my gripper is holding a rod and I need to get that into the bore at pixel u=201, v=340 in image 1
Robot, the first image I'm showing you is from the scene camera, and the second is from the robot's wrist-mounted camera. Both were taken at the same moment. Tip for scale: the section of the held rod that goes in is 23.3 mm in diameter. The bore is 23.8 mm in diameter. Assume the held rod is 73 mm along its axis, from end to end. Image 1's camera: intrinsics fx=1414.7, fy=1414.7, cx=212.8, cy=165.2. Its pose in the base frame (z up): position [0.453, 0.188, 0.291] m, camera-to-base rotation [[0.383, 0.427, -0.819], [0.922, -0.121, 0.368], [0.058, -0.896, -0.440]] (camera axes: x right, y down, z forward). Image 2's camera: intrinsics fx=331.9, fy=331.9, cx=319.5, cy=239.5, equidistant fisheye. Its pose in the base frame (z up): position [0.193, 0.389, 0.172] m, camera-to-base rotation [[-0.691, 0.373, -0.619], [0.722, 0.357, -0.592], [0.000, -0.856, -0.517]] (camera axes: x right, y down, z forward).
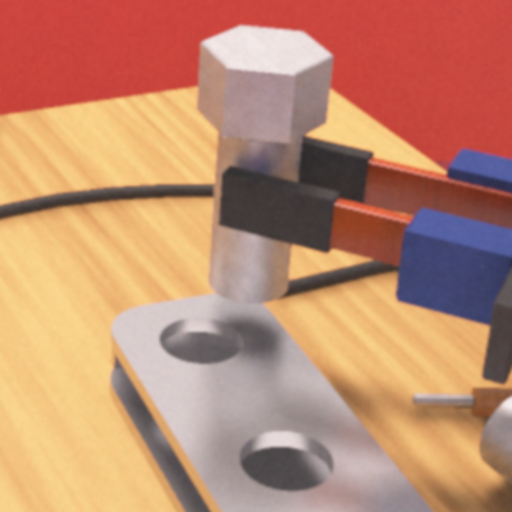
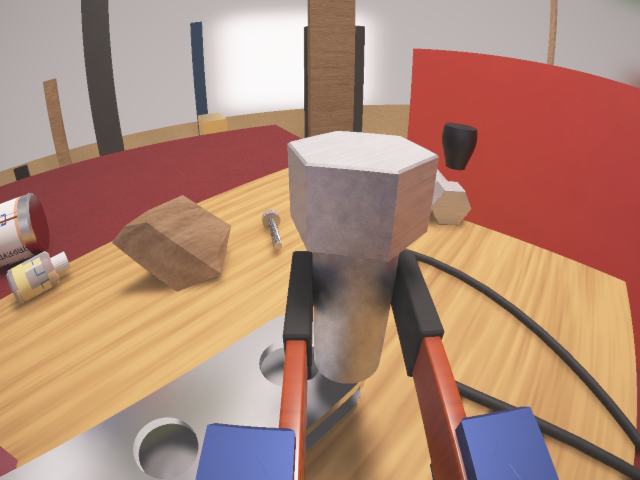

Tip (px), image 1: (248, 282)
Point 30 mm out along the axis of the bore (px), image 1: (206, 248)
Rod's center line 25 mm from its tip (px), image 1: (254, 207)
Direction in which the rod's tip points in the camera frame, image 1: [-0.06, 0.90, 0.44]
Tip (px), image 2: (347, 356)
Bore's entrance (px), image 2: (289, 361)
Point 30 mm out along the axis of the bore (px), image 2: (284, 304)
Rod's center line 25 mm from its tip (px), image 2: (351, 305)
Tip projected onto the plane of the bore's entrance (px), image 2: (345, 372)
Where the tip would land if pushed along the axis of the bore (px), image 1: (246, 310)
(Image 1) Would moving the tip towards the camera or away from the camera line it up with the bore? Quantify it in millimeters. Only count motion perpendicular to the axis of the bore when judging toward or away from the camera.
17.9 mm towards
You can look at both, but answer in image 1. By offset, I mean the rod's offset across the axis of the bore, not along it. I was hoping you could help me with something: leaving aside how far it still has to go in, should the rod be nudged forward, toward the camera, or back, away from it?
forward
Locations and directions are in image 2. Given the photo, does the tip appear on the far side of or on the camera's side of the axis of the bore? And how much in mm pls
5.3 mm to the camera's side
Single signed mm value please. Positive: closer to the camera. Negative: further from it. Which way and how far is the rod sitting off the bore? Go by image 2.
5.3
